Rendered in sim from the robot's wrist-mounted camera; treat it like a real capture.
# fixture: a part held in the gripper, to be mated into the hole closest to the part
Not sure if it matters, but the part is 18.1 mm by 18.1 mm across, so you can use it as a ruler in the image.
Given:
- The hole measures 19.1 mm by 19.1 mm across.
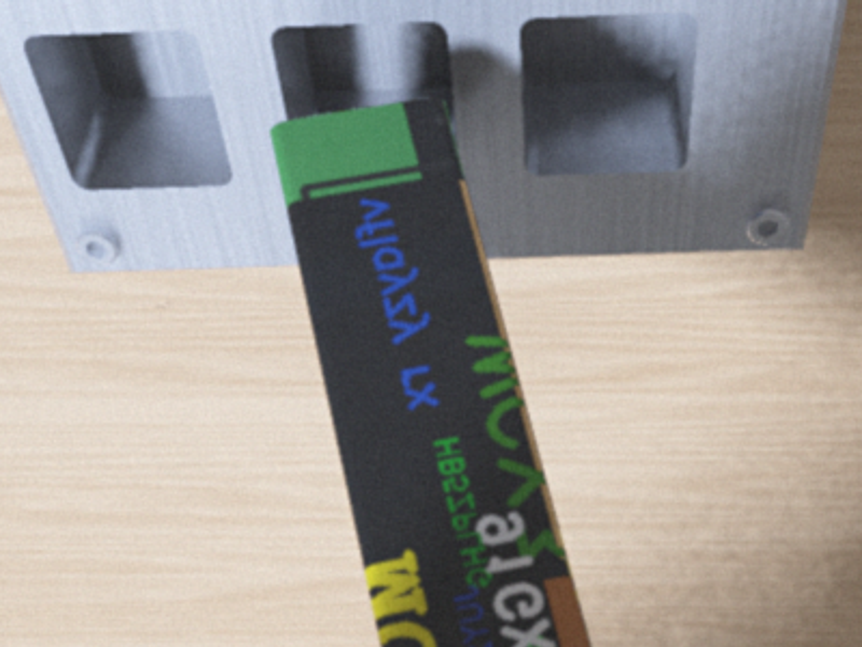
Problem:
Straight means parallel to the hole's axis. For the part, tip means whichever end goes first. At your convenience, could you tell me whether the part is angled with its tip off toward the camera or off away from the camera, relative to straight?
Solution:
Toward

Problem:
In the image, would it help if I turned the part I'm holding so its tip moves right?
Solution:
Yes

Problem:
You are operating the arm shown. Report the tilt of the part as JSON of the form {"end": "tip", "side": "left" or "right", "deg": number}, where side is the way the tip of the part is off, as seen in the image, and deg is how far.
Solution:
{"end": "tip", "side": "left", "deg": 16}

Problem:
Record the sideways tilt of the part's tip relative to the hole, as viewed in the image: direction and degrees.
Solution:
Left, 16°

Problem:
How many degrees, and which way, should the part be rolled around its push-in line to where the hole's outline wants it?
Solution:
2° counterclockwise.

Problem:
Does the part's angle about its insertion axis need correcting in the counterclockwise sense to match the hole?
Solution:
Yes.

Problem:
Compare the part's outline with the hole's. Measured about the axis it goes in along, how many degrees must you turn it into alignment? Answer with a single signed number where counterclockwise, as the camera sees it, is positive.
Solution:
+2 degrees
